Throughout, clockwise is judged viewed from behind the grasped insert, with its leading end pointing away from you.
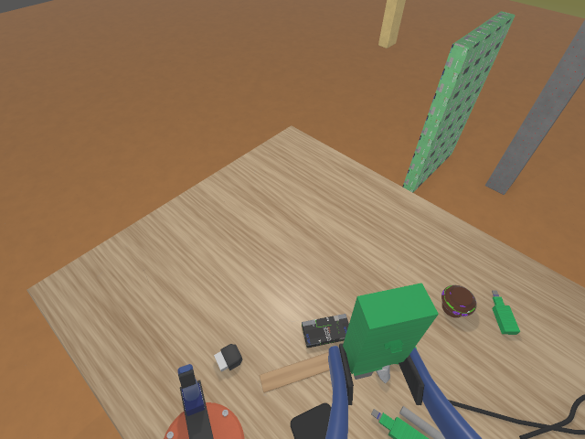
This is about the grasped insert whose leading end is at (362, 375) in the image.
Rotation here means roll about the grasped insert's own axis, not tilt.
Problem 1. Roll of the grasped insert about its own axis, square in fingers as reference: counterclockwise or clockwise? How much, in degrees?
13° counterclockwise

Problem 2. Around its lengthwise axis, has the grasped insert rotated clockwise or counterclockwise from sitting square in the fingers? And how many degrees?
13° counterclockwise
